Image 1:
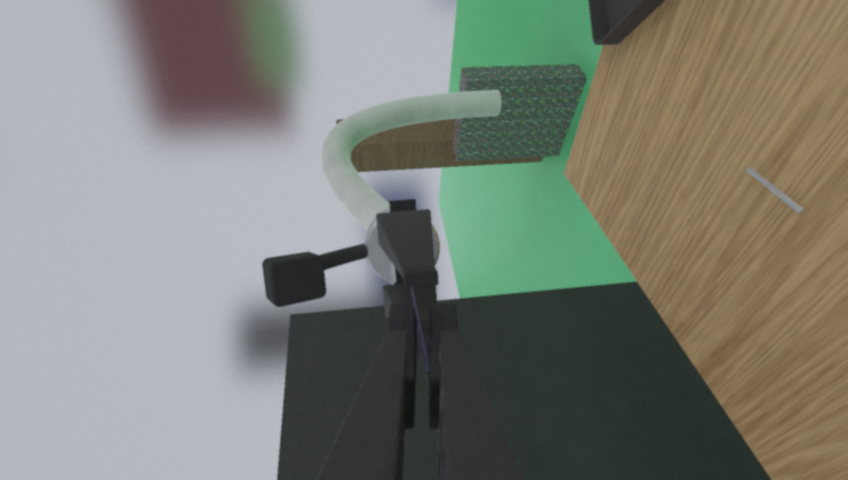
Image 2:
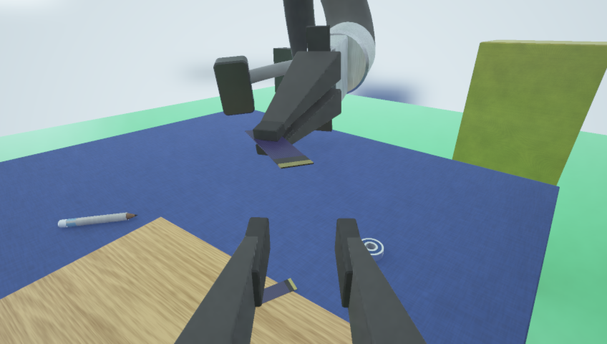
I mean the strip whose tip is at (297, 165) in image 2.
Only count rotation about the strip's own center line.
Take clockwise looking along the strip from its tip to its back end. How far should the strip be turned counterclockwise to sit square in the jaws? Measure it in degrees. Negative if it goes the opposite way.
12.7

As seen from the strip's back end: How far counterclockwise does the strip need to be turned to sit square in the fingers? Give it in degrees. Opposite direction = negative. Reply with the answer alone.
-12.7

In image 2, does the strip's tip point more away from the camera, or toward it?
toward

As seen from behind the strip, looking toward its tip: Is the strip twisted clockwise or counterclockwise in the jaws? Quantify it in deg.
counterclockwise, 12.7°
